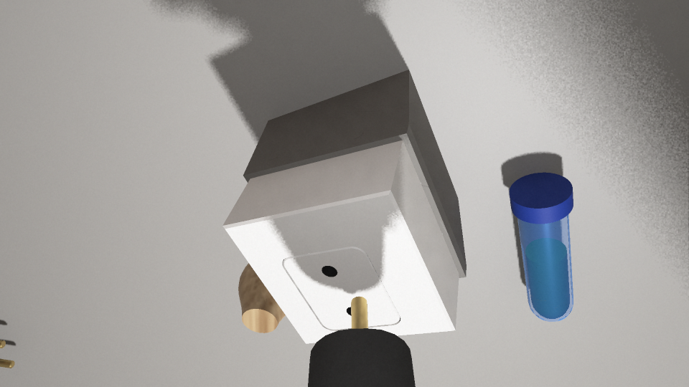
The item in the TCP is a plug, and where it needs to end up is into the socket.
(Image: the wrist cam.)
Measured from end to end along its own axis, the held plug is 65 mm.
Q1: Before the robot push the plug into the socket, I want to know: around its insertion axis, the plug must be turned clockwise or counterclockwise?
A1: Counterclockwise
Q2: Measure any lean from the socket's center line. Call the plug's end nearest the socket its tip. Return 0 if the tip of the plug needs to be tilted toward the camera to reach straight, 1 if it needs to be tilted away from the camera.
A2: 0
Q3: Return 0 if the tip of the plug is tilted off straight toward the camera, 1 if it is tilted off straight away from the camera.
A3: 1
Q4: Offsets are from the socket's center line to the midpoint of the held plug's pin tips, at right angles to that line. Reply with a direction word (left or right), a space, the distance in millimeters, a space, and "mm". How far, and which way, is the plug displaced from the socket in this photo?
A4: right 7.6 mm
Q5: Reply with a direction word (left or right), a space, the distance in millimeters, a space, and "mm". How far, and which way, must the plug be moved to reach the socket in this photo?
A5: left 7.6 mm
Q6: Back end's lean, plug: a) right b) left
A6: a
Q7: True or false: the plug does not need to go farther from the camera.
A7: False
